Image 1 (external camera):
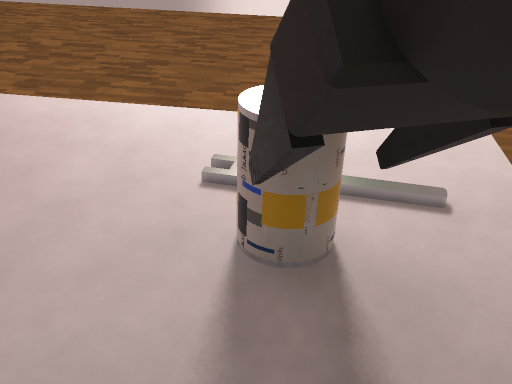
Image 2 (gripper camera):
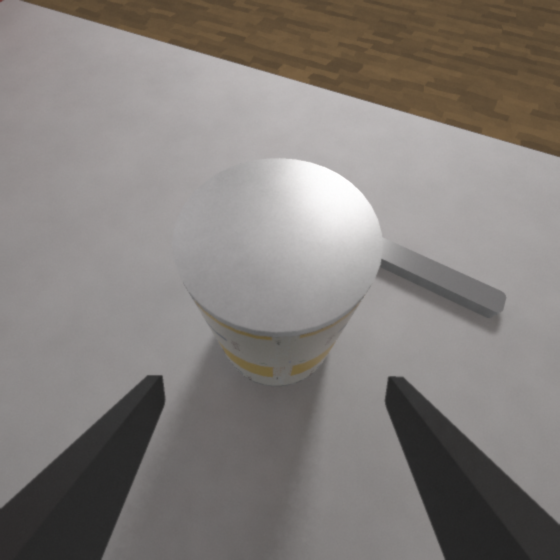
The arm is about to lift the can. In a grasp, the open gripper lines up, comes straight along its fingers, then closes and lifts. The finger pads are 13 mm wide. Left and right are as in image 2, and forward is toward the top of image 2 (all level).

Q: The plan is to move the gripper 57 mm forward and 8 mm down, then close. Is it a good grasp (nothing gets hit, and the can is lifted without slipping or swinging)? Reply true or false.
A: true
